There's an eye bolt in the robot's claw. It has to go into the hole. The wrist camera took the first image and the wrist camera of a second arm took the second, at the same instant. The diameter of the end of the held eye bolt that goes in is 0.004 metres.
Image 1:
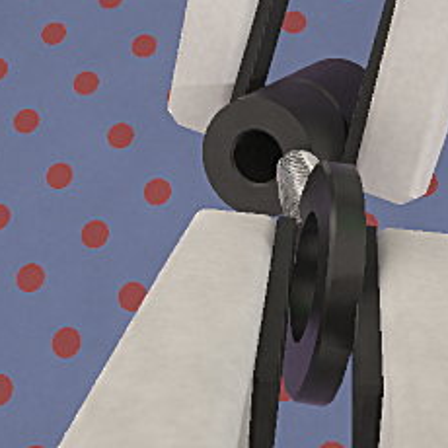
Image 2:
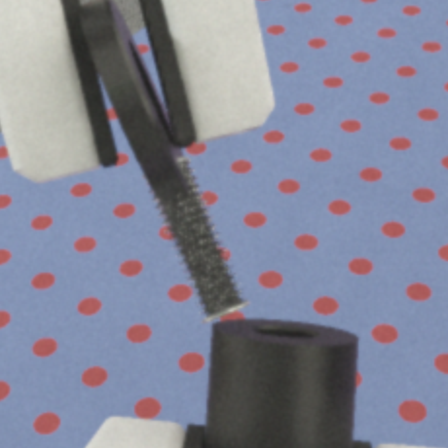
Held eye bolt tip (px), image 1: (298, 170)
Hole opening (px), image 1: (256, 157)
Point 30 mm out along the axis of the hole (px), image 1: (84, 263)
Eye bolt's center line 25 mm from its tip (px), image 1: (332, 342)
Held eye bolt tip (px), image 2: (226, 314)
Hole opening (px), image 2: (284, 331)
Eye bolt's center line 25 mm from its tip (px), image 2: (100, 9)
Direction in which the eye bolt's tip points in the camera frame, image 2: [0.38, 0.90, -0.22]
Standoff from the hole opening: 1 mm
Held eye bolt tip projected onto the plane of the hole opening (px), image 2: (225, 327)
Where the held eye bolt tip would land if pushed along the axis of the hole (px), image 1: (302, 167)
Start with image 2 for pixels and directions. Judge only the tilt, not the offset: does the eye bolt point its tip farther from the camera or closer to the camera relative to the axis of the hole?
Closer
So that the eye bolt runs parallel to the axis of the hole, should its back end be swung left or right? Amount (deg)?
Right, 27°
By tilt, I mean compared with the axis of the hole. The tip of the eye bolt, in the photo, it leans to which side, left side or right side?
right
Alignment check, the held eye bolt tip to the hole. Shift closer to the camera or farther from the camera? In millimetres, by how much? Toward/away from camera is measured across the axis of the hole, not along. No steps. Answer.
Farther, 1 mm
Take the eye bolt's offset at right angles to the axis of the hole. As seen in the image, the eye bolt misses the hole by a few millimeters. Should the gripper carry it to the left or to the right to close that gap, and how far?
To the right, 4 mm
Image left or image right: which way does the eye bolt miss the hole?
Image left
